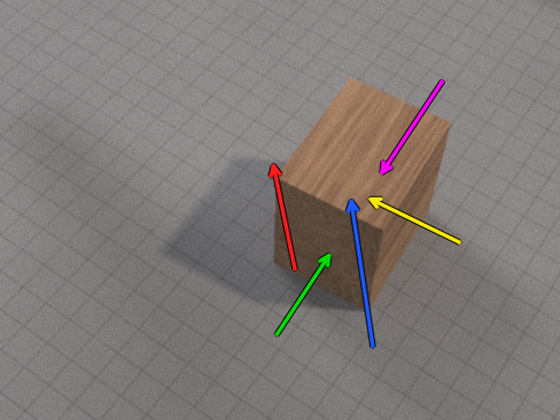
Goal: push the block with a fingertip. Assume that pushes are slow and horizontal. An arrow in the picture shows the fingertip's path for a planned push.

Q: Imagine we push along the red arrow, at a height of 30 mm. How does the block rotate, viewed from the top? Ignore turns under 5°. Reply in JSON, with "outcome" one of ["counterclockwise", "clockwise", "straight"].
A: {"outcome": "clockwise"}
